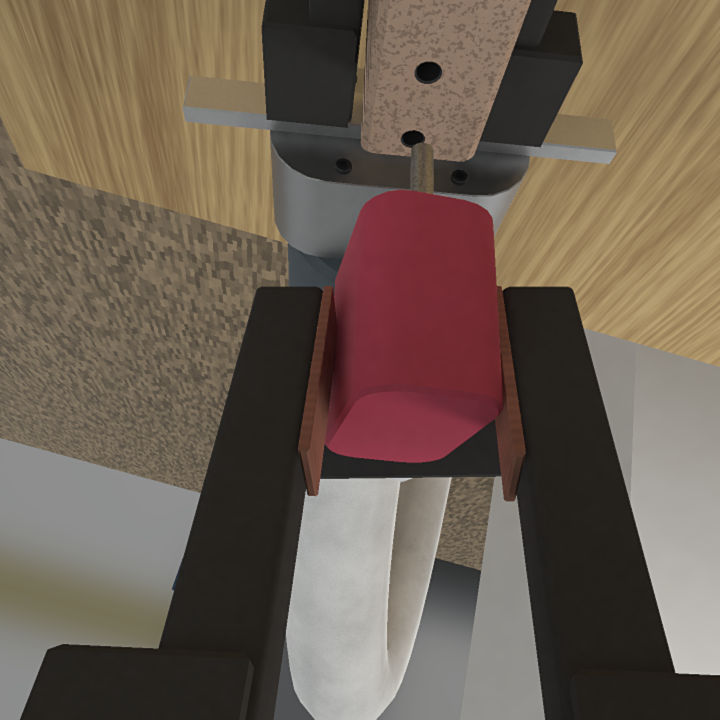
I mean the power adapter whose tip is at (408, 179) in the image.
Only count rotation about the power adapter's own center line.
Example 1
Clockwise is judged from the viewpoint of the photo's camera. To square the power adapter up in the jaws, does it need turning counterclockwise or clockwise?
Counterclockwise

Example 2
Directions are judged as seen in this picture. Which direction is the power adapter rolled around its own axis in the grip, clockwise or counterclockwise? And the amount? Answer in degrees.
Clockwise, 16°
